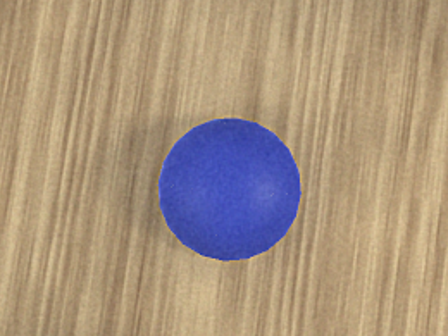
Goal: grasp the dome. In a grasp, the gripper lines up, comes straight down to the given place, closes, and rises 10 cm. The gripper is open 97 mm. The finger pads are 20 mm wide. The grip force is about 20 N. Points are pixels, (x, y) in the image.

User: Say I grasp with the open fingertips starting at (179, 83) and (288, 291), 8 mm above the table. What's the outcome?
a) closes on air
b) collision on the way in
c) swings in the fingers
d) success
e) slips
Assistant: d
